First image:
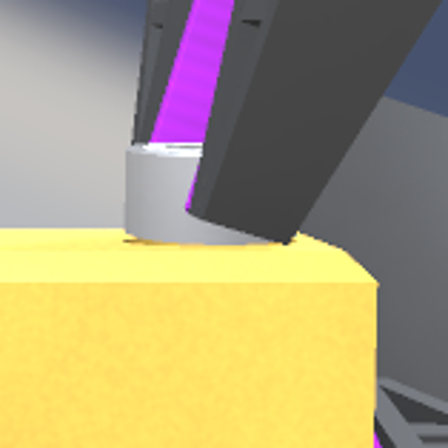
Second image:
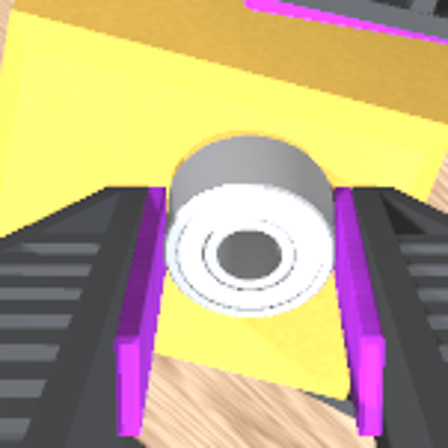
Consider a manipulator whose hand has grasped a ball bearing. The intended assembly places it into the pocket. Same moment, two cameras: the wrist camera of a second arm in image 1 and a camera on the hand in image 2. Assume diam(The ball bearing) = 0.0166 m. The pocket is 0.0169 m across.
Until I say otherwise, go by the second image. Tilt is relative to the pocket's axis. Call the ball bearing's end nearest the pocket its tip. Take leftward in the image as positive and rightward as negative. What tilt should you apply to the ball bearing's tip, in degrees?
-5°
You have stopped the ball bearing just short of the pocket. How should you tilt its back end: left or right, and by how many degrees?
Left, 5°
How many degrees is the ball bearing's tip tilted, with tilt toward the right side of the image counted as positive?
-5°
